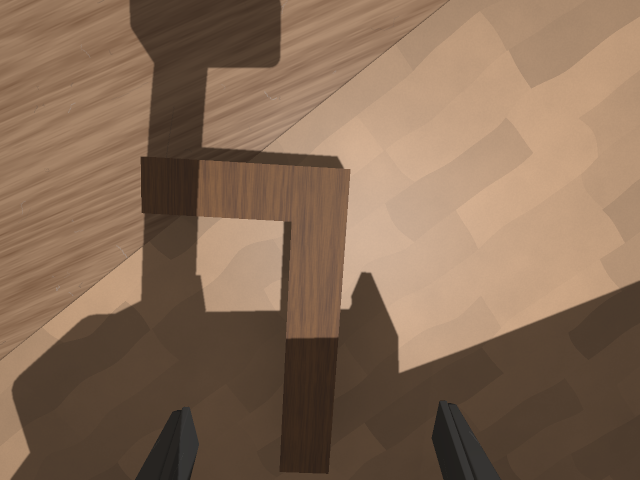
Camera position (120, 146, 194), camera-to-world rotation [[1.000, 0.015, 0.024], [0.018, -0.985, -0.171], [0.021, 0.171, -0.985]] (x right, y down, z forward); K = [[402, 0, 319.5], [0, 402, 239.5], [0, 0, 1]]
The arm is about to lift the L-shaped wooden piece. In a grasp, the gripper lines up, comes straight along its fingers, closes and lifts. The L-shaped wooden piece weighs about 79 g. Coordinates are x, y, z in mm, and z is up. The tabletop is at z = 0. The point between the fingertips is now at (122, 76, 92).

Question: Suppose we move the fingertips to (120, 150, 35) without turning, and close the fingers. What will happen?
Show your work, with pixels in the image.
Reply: Open fingertips: (224, 160) and (397, 158)
Their height above the table: 35 mm
Way in: clear.
Between the pads: nothing. They close 4 mm short of it.
Answer: The fingers miss it, and close on air.
